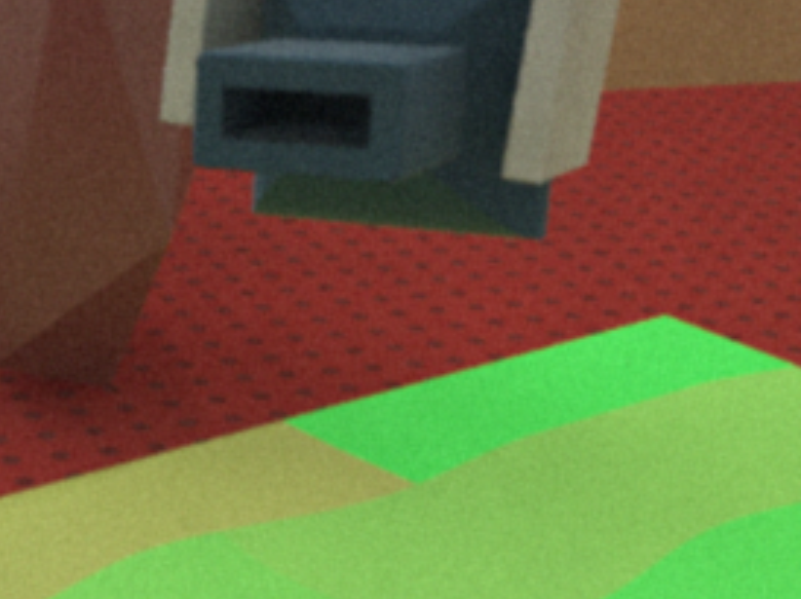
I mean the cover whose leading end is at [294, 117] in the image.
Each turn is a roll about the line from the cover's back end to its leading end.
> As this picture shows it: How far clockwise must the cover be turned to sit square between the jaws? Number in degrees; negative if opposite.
5
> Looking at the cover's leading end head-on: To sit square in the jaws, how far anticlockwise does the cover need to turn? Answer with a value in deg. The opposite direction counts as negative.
-5
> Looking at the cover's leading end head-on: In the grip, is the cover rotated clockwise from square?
no
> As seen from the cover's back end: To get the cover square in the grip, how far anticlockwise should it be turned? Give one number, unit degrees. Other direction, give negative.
5
